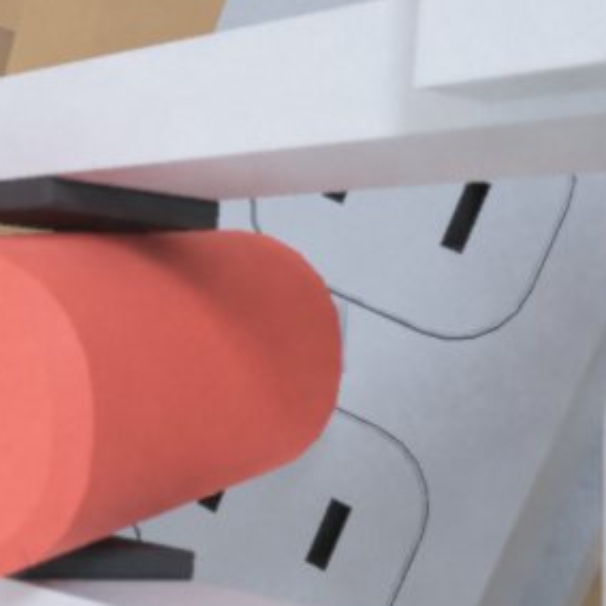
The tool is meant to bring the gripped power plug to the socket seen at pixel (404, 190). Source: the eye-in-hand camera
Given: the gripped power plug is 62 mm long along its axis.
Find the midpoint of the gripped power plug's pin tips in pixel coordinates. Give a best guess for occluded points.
[272, 332]
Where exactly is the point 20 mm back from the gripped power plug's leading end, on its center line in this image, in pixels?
[180, 351]
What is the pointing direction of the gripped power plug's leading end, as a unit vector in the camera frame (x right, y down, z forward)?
[0.51, -0.08, 0.86]
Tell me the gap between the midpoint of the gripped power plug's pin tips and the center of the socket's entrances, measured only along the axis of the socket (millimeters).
15.4
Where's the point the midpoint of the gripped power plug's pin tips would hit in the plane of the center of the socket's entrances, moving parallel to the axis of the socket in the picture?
[331, 328]
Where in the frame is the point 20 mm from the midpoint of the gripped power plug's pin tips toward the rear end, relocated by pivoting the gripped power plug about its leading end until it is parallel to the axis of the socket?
[179, 338]
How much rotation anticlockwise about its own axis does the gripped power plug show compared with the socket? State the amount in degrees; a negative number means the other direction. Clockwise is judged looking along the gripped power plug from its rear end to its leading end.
+21.1
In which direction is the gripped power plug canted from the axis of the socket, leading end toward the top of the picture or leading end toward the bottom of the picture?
up
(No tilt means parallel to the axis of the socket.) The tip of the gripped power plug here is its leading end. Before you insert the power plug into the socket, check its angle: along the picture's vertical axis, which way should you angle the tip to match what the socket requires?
Down
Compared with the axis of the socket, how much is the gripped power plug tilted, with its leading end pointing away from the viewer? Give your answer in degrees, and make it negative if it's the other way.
+0.3
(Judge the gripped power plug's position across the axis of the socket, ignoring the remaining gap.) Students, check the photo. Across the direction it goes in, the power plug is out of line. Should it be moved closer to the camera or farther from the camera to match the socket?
Closer
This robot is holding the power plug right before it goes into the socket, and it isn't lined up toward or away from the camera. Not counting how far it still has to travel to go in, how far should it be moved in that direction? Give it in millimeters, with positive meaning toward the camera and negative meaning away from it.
+6.6 mm
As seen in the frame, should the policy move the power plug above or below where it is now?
Above
